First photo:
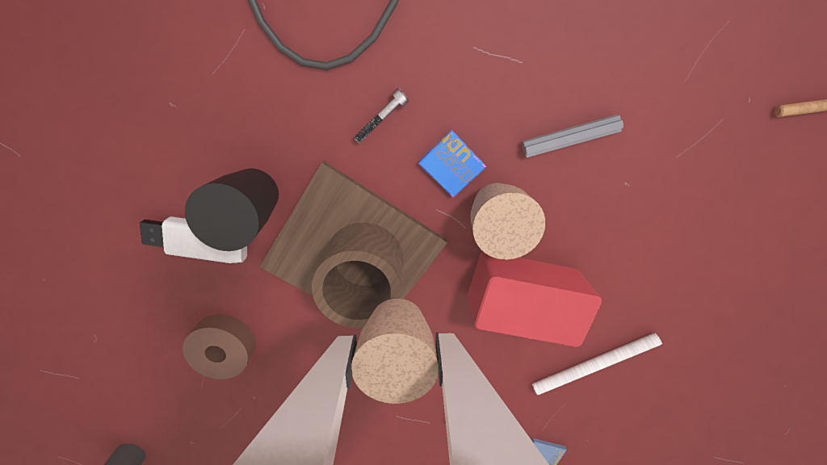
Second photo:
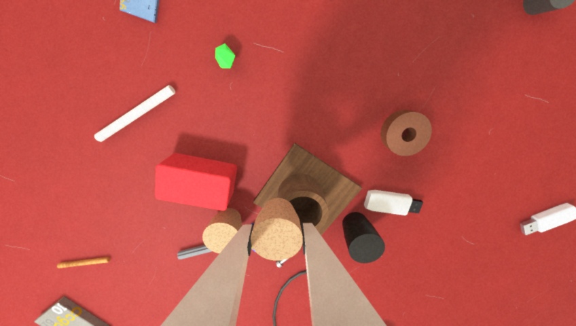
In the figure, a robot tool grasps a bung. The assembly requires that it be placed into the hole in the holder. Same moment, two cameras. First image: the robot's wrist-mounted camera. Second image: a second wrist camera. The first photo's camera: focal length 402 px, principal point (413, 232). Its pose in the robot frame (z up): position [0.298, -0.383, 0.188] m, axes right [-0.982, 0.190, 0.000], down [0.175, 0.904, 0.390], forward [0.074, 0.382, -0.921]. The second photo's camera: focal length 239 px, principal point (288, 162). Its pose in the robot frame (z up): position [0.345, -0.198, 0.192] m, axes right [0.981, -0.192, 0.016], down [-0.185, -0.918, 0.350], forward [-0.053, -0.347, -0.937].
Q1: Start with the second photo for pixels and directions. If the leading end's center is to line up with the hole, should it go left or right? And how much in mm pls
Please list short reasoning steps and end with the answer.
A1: Leading end at (278, 211), hole at (302, 214)
Gap along the axis ≈ 9.9 mm
Pushed straight in, it lands at (278, 204)
Its miss has a component of 23.6 px left
Scale that way ≈ 1.34 px/mm
Offset = 23.6 / 1.34 = 17.6 mm
=> 17.6 mm right

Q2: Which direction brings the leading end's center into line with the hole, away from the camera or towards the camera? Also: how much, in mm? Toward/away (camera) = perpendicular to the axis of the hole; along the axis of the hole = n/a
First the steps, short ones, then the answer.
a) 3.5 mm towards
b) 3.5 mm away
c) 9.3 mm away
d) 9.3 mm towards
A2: The second photo: leading end at (278, 211), hole at (302, 214)
The first photo: leading end at (397, 321), hole at (356, 291)
Let g be the gap along the axis, d the offset away from the second photo's camera, and s the offset to the right in the second photo
s ≈ -17.5 mm
In the second photo it looks -3.7 mm out along the axis: 0.54 g + 0.84 d + 0.07 s = -3.7
In the first photo it looks 8.2 mm out along the axis: 0.53 g - 0.81 d + 0.26 s = 8.2
Solving: g = 9.9 mm, d = -9.3 mm
=> c

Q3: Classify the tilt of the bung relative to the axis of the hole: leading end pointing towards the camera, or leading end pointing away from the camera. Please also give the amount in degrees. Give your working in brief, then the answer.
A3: If it were straight, the bung would be seen about 32° from end-on
It's seen about 33° from end-on
Its tail end leans 33 - 32 = 1° away from the camera, so its leading end points towards the camera
=> 1 degree towards
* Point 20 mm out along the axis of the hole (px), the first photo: (349, 318)
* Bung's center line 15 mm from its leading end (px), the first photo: (396, 343)
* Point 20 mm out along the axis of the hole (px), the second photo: (304, 230)
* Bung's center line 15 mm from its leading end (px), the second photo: (277, 224)
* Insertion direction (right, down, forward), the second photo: [-0.02, -0.35, 0.94]
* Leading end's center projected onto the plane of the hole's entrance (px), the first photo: (398, 307)

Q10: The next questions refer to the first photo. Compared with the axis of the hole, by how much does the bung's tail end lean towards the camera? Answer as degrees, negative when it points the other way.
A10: 1
